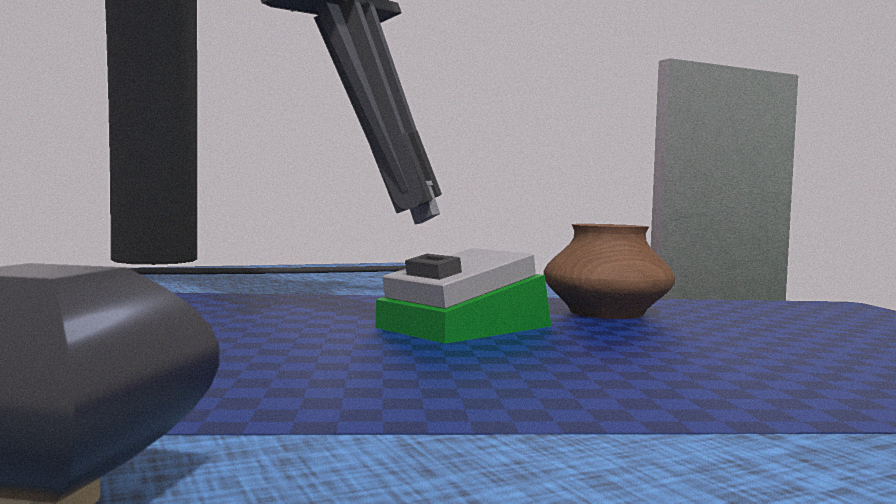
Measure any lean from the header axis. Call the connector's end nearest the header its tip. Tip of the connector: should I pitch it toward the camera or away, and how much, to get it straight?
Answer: Away, 18°
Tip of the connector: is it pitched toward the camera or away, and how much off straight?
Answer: Toward, 18°
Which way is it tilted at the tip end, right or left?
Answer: right
